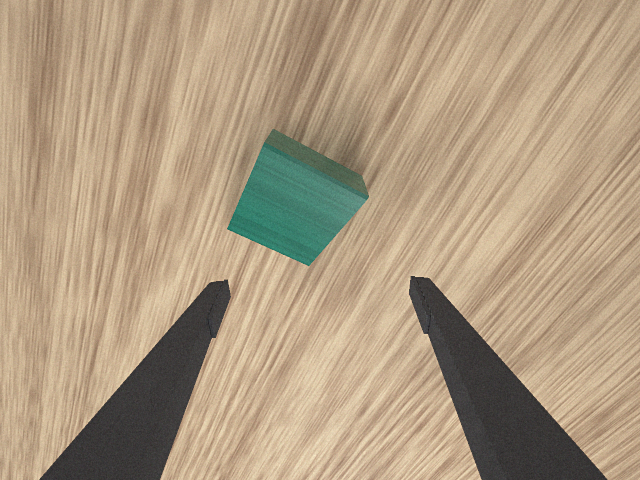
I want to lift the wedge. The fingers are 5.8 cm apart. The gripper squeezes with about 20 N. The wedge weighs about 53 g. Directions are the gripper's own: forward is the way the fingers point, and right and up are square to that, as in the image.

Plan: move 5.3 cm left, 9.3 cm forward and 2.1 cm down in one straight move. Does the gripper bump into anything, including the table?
Yes

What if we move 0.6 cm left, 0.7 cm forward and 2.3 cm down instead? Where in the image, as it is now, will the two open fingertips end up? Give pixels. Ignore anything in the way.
(225, 329) and (382, 326)

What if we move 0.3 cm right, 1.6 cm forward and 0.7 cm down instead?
(250, 277) and (406, 274)
